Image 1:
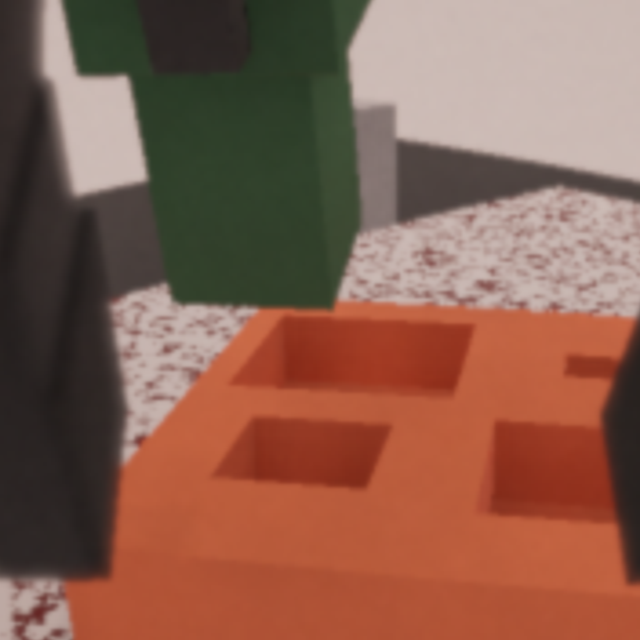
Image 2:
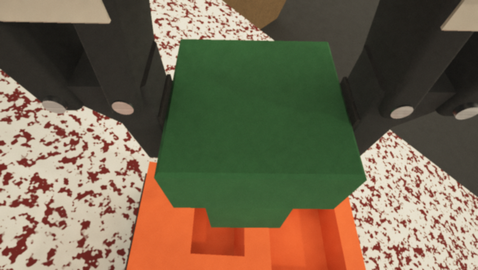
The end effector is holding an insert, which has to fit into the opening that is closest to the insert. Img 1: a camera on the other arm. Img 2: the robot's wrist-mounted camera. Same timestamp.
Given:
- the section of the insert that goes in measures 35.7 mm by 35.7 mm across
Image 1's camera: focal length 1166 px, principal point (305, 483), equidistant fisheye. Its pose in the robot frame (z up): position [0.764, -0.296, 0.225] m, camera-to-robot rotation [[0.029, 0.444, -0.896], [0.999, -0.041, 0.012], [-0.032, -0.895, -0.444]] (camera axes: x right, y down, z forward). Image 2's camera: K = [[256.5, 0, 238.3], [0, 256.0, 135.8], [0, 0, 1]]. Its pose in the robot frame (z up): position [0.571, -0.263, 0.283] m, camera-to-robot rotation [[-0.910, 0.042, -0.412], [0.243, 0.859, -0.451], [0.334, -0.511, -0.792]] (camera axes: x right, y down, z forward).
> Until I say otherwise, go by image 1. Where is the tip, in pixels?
(270, 261)
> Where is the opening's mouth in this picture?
(305, 449)
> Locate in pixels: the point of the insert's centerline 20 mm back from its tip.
(260, 184)
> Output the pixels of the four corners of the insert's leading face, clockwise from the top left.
(215, 217), (362, 222), (333, 312), (171, 304)
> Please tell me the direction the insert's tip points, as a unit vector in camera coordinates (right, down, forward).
[0.09, 0.71, 0.70]
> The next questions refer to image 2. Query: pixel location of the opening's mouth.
(219, 226)
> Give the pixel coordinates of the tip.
(245, 194)
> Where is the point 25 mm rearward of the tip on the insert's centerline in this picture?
(247, 176)
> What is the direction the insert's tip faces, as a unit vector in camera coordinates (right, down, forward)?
[-0.02, 0.53, 0.85]
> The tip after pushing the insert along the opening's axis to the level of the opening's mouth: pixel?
(222, 216)
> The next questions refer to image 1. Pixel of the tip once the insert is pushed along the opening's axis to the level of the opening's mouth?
(278, 445)
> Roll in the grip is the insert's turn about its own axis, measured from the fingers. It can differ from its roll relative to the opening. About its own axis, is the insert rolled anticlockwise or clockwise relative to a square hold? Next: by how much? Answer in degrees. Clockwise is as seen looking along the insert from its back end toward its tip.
0°
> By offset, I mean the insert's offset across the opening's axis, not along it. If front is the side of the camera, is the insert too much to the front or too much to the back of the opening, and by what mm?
Too much to the back, 3.4 mm.
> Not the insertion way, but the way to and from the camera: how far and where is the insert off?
3.4 mm too far from the camera
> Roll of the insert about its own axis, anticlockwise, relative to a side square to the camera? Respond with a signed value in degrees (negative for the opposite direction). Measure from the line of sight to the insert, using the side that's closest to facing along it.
-18
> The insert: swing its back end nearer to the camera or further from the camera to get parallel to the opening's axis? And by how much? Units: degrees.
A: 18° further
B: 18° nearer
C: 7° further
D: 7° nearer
A
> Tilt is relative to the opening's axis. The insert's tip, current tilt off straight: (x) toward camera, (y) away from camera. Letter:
y
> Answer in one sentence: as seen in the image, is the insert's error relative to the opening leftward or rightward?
Its error is leftward.
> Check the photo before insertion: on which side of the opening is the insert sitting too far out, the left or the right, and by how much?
The left, 6.3 mm
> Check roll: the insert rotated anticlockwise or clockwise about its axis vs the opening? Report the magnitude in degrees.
0°
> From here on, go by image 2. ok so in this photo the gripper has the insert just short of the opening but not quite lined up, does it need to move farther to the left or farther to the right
farther to the left
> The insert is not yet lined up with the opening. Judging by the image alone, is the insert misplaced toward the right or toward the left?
Toward the right
